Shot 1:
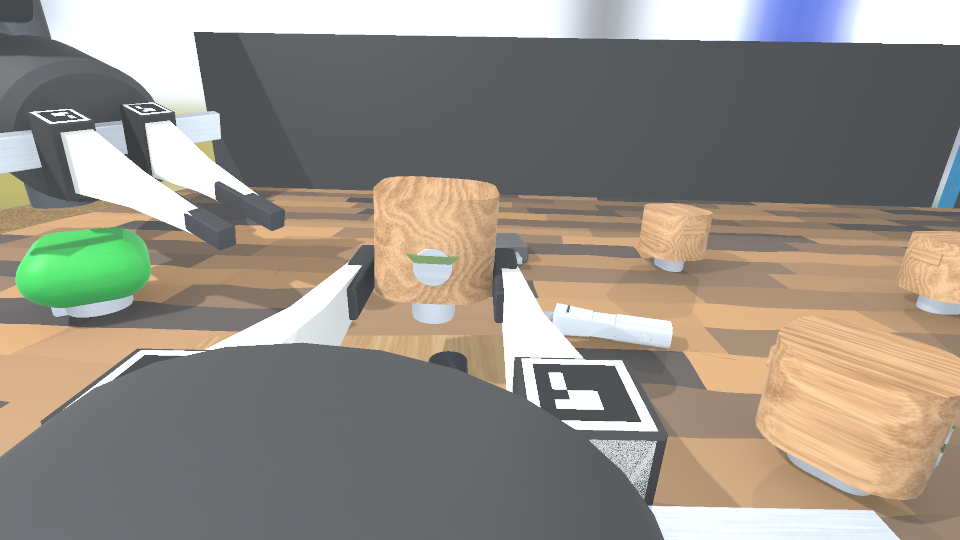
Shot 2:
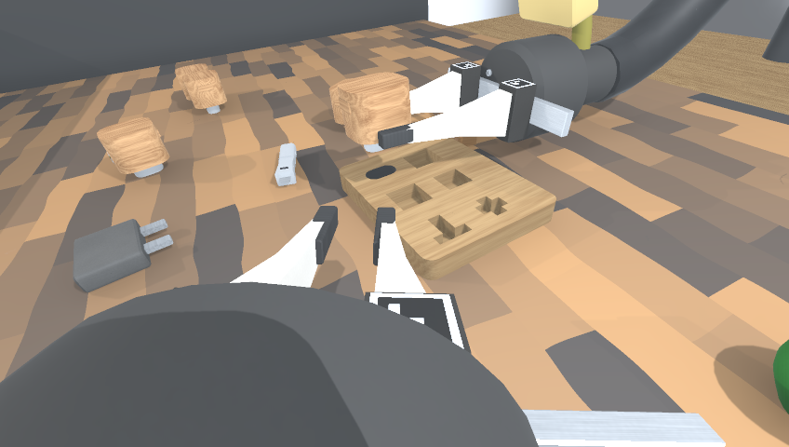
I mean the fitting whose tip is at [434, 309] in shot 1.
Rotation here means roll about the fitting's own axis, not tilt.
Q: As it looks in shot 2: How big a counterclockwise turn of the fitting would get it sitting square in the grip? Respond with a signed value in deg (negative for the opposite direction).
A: -2.3
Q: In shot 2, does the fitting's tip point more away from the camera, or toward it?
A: away
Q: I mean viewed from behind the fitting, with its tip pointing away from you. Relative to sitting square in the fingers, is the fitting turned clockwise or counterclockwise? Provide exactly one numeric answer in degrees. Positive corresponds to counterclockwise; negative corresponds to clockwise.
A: 2.3
